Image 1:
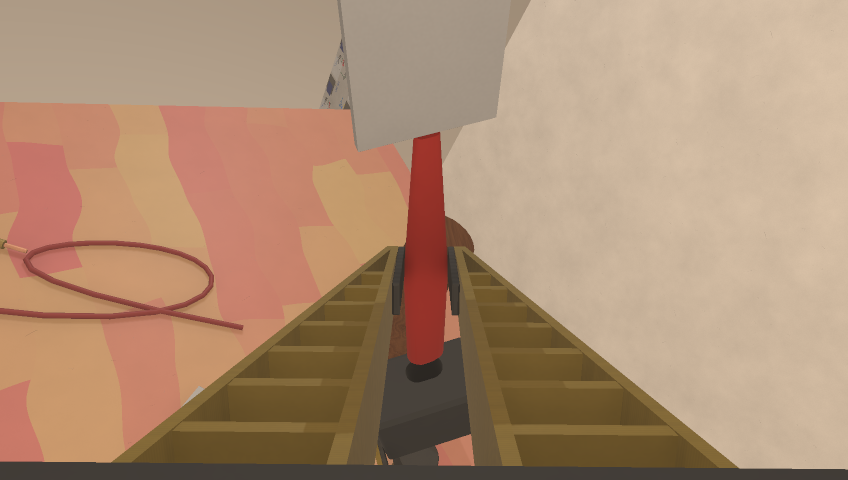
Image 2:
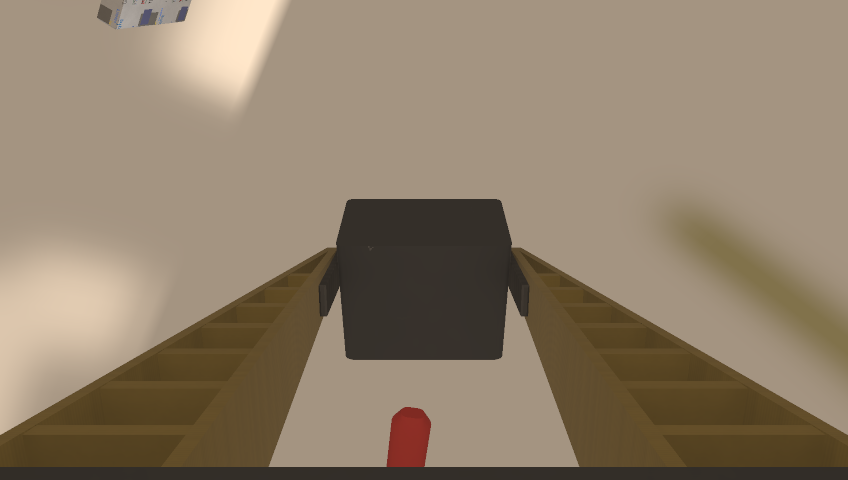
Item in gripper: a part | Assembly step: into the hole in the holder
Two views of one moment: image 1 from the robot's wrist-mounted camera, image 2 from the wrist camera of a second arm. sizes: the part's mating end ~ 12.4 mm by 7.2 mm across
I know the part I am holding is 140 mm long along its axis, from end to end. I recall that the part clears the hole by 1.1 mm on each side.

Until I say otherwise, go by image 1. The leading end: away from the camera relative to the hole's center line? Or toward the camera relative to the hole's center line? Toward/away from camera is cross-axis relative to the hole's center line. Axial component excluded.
toward
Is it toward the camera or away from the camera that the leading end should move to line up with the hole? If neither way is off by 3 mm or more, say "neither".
away
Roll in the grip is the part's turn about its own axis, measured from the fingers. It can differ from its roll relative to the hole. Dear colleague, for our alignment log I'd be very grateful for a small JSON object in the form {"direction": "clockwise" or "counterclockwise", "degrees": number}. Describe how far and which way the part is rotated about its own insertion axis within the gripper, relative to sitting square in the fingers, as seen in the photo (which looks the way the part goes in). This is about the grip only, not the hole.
{"direction": "counterclockwise", "degrees": 21}
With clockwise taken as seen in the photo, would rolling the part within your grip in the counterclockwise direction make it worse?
Yes
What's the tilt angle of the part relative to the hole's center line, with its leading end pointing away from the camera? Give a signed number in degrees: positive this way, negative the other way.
0
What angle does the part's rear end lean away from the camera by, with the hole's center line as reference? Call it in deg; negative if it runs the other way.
0
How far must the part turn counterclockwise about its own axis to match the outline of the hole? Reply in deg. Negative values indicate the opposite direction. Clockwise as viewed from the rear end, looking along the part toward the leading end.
-5
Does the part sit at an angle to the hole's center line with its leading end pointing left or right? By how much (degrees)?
left, 6 degrees
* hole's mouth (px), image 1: (424,369)
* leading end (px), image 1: (425,357)
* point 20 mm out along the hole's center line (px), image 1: (418,345)
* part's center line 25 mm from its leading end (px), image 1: (425,319)
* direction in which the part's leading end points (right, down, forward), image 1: [0.00, 0.62, 0.79]
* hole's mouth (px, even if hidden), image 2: (415,325)
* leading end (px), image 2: (412,412)
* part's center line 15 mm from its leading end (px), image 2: (408,446)
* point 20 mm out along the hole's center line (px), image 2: (415,376)
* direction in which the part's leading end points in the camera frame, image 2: [0.11, -0.87, -0.49]
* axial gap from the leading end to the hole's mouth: 0.0269 m
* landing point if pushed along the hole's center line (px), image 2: (411,344)
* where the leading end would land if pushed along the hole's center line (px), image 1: (432,388)
